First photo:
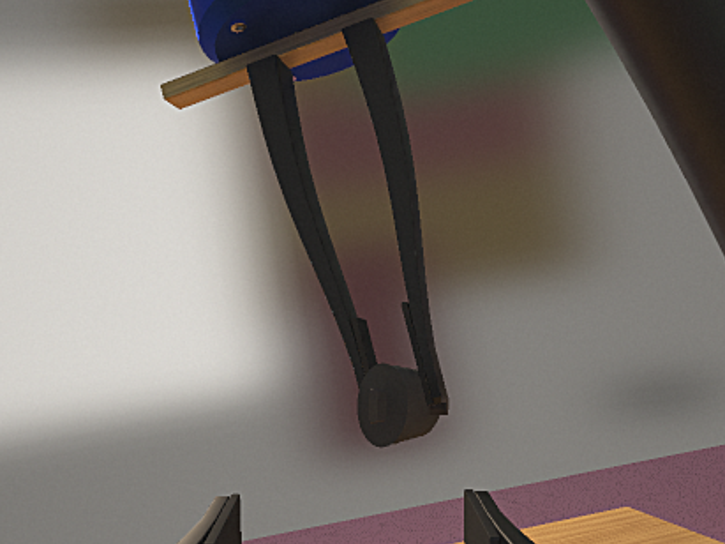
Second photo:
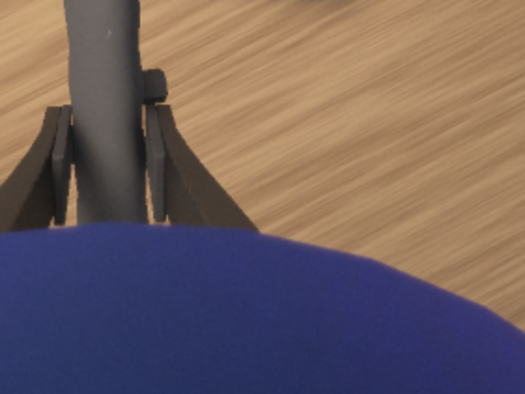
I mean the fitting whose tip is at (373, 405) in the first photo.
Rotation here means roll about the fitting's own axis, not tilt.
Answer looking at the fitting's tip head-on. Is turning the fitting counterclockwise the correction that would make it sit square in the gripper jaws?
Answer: yes
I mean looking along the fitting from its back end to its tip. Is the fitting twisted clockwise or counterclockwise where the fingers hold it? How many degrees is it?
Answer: 17° counterclockwise
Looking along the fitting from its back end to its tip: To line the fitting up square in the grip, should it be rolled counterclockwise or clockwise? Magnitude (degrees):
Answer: 17° clockwise
